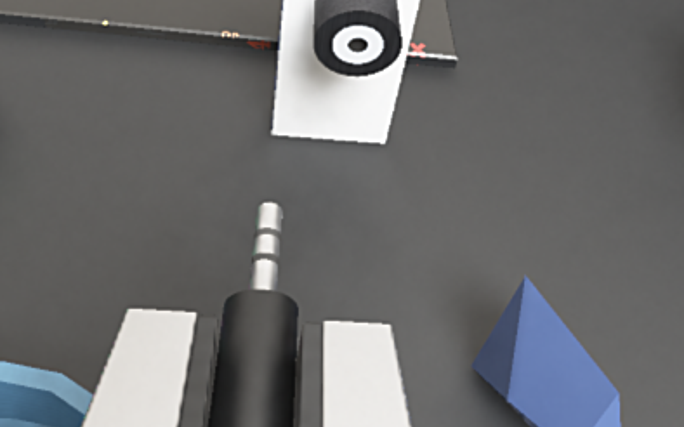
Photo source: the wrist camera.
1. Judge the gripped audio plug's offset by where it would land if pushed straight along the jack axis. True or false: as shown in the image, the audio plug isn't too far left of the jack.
False
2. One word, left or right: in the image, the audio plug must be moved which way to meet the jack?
right
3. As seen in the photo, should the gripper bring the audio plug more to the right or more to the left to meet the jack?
It should bring it more to the right.
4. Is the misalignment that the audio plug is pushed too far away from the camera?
No
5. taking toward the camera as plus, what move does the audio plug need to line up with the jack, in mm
-1 mm
